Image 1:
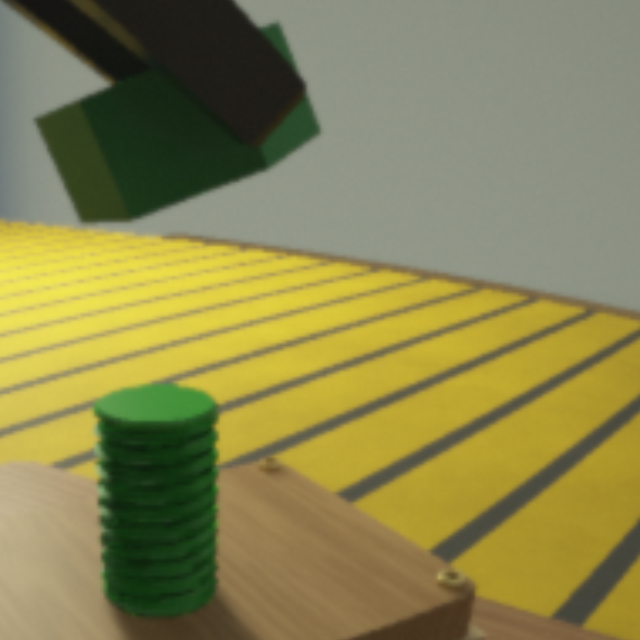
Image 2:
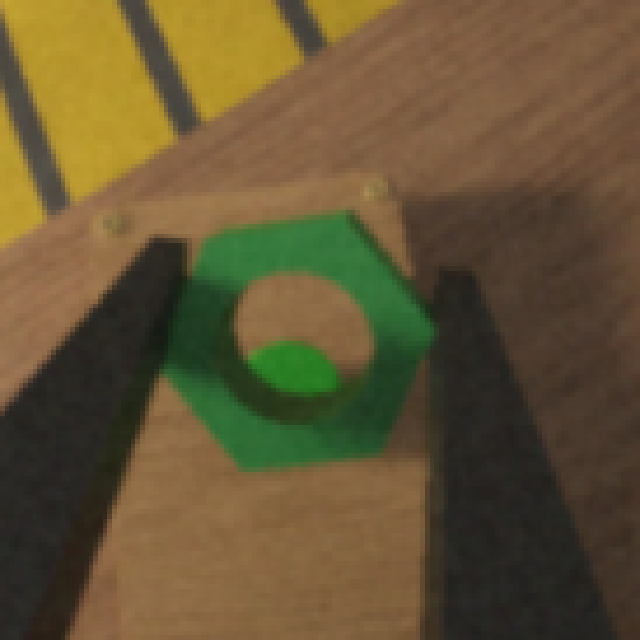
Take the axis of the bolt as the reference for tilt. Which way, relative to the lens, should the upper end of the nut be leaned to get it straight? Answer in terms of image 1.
Away from the lens

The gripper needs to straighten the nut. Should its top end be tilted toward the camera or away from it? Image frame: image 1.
away

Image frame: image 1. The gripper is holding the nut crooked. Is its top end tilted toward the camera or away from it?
toward

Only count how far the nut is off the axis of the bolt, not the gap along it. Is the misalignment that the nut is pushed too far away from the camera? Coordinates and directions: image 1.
No

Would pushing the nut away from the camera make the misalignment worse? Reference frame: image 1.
No

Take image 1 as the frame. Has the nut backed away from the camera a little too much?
No

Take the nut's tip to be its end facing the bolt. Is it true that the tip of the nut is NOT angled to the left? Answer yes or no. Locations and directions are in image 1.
yes

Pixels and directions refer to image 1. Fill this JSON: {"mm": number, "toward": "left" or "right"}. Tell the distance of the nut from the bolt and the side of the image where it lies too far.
{"mm": 8.6, "toward": "right"}
